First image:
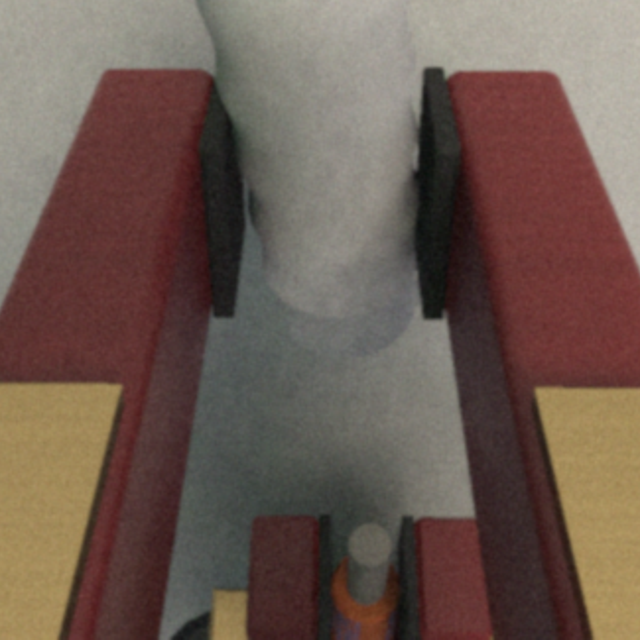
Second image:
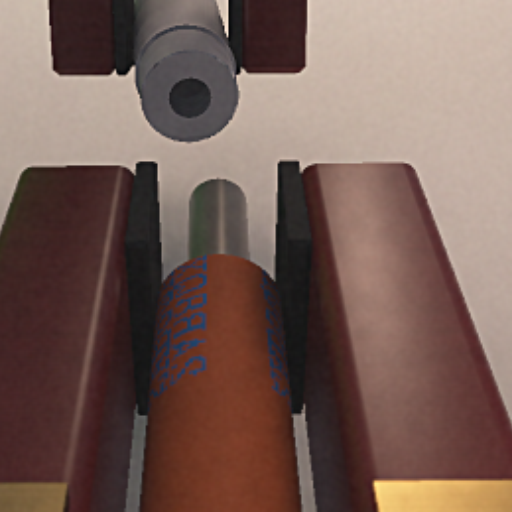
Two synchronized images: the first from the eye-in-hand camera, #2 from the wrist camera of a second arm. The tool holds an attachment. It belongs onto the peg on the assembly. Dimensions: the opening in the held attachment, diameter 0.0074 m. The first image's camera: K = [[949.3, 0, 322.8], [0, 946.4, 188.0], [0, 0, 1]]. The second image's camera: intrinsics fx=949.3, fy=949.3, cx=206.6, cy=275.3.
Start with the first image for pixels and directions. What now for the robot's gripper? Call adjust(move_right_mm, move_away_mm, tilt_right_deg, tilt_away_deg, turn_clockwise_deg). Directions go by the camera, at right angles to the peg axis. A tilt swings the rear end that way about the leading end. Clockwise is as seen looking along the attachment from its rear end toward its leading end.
adjust(5.5, -10.1, 5, 1, 0)
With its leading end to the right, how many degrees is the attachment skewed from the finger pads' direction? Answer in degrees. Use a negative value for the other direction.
+6
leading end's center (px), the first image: x=347, y=299
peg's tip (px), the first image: x=370, y=544
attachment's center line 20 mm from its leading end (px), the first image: x=333, y=197
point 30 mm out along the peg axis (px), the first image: x=378, y=465
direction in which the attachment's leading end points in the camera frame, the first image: [0.10, 0.64, 0.76]
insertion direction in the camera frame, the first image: [0.00, 0.65, 0.76]
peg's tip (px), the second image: x=217, y=204
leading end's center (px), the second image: x=190, y=98
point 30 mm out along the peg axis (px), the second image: x=217, y=101
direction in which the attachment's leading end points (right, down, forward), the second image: [0.09, 0.56, -0.82]
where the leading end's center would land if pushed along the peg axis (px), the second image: x=181, y=277
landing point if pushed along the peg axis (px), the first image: x=341, y=482
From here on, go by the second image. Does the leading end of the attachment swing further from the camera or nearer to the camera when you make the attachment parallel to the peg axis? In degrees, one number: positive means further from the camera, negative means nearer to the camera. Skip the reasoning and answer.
0
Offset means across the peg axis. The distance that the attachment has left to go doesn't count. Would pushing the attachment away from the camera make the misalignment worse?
Yes
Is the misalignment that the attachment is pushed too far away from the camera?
Yes
